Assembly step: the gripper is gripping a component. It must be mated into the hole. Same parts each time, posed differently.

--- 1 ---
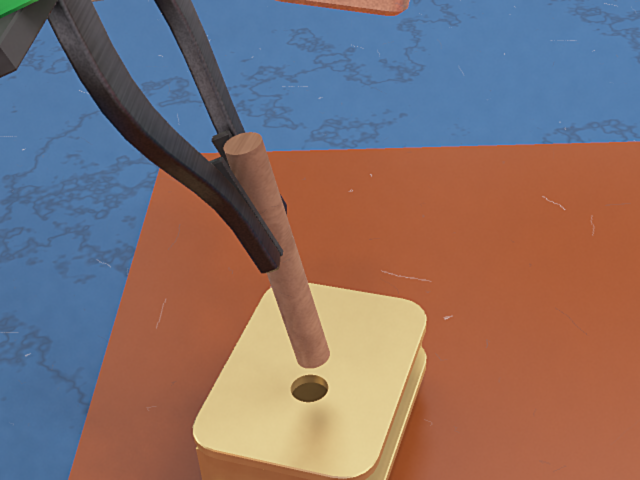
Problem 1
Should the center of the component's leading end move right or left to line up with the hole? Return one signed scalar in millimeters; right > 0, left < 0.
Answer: -2.2
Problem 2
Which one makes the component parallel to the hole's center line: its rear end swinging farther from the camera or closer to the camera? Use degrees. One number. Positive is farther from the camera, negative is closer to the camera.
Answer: -1
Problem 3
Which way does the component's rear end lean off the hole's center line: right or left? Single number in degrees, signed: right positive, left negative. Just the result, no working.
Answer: -10
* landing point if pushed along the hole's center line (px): (316, 388)
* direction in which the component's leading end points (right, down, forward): [0.23, 0.77, 0.59]
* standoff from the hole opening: 14.1 mm

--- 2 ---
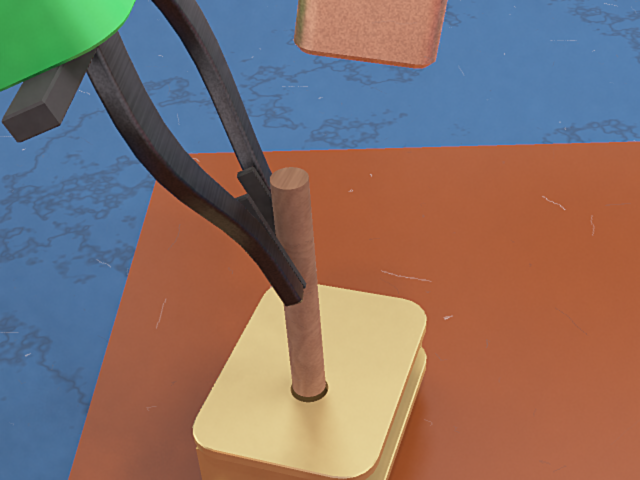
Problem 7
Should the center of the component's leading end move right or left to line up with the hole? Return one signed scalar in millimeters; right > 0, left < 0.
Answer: 0.0
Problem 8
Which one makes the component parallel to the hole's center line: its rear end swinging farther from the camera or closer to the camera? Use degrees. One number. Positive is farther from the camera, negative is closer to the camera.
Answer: 0
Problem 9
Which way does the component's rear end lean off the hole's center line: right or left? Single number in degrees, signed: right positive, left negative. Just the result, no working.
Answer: 0
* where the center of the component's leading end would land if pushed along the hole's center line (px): (309, 388)
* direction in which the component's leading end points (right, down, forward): [0.06, 0.79, 0.62]
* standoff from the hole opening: 1.6 mm

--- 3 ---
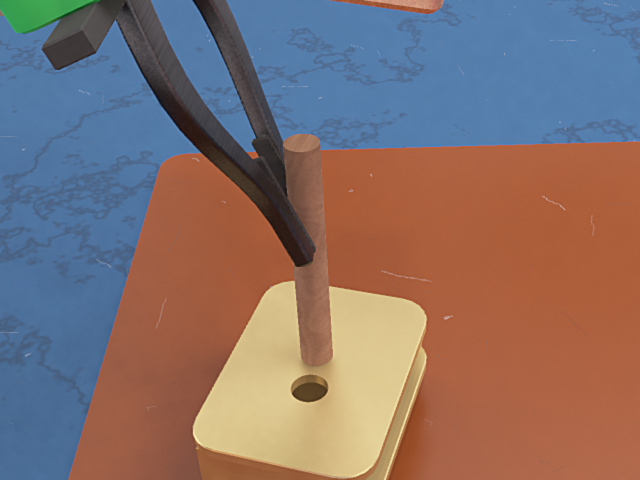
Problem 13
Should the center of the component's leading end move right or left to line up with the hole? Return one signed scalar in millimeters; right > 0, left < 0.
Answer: -3.4
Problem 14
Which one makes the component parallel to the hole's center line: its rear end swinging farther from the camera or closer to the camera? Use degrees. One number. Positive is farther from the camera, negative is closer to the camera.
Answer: -4
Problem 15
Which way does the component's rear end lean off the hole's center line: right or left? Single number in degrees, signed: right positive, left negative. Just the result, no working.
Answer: +1
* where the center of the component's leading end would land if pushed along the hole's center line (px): (317, 356)
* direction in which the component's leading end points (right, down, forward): [0.05, 0.82, 0.56]
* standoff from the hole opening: 0.5 mm

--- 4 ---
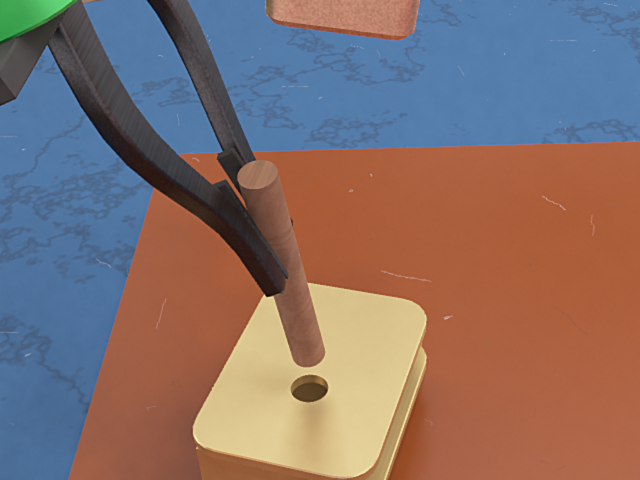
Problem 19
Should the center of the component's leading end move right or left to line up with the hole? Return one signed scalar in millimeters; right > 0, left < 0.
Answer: -0.8
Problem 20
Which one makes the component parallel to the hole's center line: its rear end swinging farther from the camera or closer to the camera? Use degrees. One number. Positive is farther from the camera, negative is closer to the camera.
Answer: +10
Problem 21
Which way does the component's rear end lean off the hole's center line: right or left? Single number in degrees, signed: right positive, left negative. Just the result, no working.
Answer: -6
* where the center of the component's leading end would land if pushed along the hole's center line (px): (311, 380)
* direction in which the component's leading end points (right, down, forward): [0.16, 0.66, 0.74]
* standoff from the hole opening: 12.0 mm

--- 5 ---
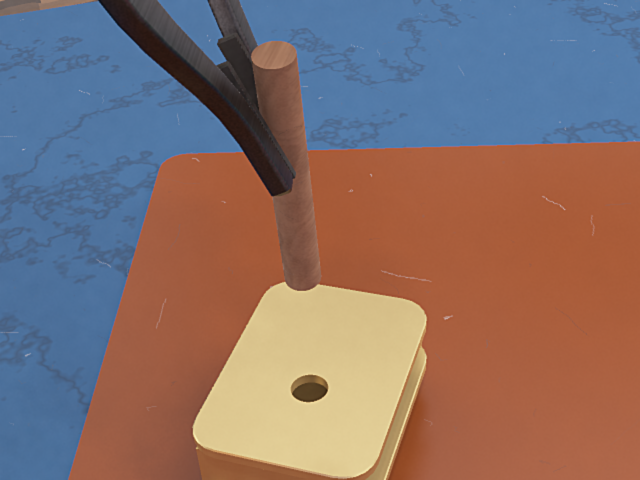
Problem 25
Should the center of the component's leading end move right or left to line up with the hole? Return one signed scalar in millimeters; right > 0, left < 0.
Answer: -1.2
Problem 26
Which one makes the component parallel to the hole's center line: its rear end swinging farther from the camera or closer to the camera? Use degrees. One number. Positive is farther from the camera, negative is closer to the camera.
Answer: +9
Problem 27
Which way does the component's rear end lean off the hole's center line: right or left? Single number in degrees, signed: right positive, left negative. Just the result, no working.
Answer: -1
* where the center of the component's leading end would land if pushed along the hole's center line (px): (313, 394)
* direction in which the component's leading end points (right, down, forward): [0.07, 0.67, 0.74]
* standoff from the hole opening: 47.9 mm

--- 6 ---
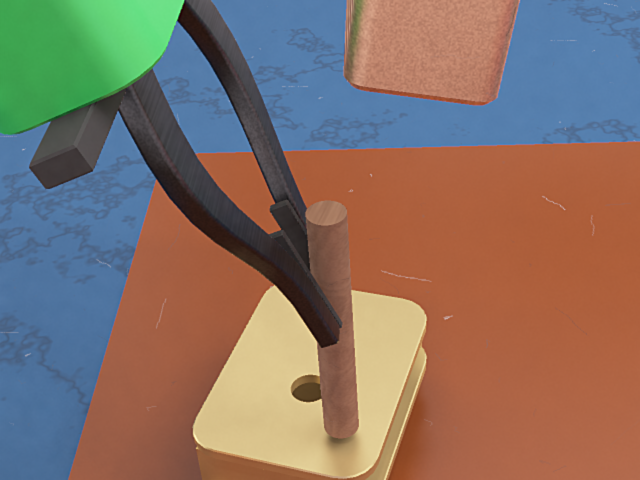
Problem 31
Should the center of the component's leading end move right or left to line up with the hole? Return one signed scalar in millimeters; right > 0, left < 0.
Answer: -8.8
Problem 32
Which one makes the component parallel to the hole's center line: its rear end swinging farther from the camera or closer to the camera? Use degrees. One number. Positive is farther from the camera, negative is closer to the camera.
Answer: 0
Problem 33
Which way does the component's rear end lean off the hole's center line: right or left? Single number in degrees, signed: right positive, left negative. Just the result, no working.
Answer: 0
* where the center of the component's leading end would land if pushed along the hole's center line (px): (342, 433)
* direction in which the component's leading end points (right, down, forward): [0.06, 0.79, 0.62]
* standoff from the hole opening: 3.7 mm

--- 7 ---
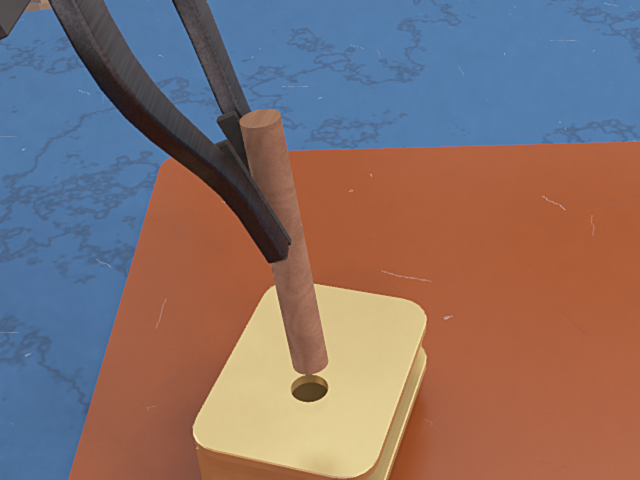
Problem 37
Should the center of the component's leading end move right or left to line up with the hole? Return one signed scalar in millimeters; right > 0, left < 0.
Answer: -1.1
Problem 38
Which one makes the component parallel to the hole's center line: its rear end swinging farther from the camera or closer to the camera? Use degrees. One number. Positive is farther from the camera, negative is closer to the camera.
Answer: -6
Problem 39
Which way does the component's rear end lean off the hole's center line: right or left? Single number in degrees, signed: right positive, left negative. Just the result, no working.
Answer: -5
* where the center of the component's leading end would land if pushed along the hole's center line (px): (316, 422)
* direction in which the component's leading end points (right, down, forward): [0.16, 0.84, 0.53]
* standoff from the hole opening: 25.3 mm
